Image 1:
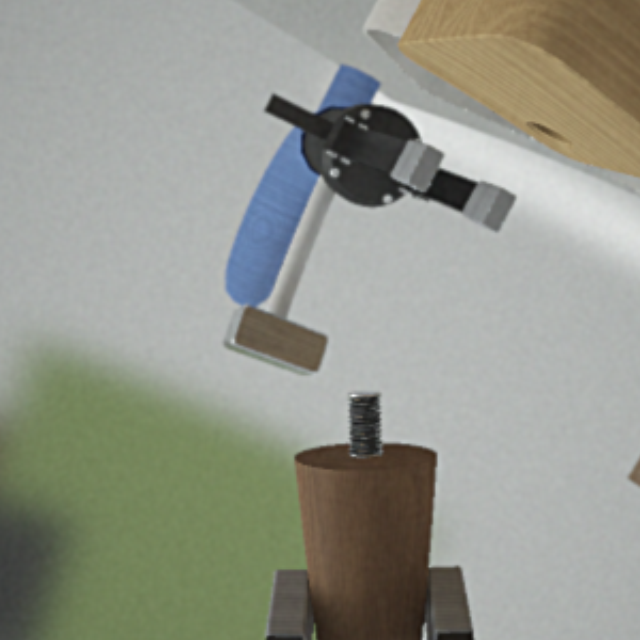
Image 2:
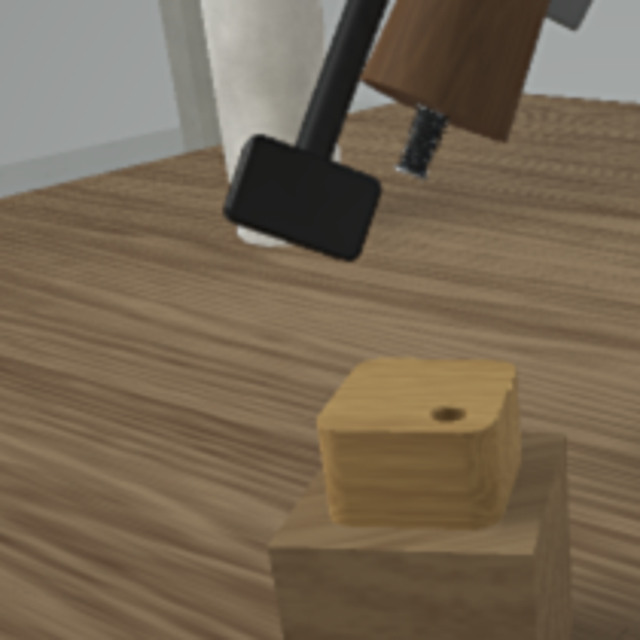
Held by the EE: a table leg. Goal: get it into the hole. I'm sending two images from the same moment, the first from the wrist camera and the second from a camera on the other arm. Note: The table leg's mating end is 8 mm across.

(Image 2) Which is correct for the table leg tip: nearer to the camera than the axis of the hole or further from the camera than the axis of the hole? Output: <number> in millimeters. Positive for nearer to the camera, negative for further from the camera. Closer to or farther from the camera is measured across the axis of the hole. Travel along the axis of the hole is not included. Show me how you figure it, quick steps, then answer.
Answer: Image 2: tip at (410, 175), hole at (449, 413)
Image 1: tip at (364, 392), hole at (550, 135)
Let g be the gap along the axis, d the offset away from image 2's camera, and s the offset to the right in image 2
s ≈ -4.1 mm
In image 2 it looks 50.6 mm out along the axis: 0.91 g + 0.42 d = 50.6
In image 1 it looks 68.0 mm out along the axis: 0.98 g - 0.19 d + 0.06 s = 68.0
Solving: g = 65.5 mm, d = -21.4 mm
Answer: 21.4
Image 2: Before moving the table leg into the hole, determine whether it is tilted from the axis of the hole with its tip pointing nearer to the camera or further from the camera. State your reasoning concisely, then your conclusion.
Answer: If it were straight, the table leg would be seen about 77° from end-on
It's seen about 91° from end-on
Its rear end leans 91 - 77 = 14° further from the camera, so its tip points nearer to the camera
Answer: nearer
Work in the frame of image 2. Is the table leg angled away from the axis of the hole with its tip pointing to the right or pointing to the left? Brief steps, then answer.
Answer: Tip at (410, 175)
30 mm back along its center line: (461, 40)
If it were straight, that would be at (396, 26)
The difference has a component of 64.2 px to the right
At about 4.95 px/mm, that's 64.2 / 4.95 = 13.0 mm
Its rear end leans asin(13.0 / 30) = 26° that way, so its tip points to the left
Answer: left
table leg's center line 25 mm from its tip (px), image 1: (366, 500)
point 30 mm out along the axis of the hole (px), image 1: (479, 274)
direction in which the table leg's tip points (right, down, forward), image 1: [-0.02, -1.00, -0.10]
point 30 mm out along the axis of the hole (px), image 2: (440, 301)
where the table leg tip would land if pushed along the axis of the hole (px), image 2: (436, 451)
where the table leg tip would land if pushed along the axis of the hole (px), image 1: (499, 128)
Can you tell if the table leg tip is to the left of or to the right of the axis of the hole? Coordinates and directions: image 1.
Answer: left
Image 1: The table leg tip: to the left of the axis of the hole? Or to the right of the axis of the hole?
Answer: left
